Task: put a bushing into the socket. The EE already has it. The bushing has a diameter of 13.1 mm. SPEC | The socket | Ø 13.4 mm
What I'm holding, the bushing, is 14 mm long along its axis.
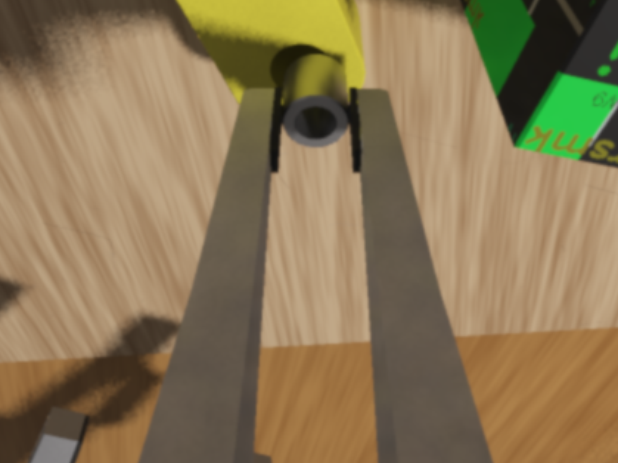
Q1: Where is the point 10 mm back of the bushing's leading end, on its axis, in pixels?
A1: [315, 109]

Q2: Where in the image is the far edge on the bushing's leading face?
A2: [315, 105]

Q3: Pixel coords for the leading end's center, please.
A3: [315, 80]

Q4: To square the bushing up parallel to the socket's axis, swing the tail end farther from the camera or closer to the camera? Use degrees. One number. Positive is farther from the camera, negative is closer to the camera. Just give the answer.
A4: 0

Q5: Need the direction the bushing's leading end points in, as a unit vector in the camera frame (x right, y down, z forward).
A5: [0.00, -0.62, 0.78]

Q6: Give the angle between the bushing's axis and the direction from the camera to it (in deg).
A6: 35°

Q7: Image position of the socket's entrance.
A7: [301, 70]

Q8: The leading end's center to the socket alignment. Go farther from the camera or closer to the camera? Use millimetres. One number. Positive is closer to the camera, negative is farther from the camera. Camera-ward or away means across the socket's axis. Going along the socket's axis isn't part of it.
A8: +2

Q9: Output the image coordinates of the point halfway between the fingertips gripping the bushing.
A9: [315, 97]

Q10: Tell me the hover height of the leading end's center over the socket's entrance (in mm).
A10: 1 mm

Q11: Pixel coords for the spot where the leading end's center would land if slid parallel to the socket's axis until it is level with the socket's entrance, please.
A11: [315, 76]
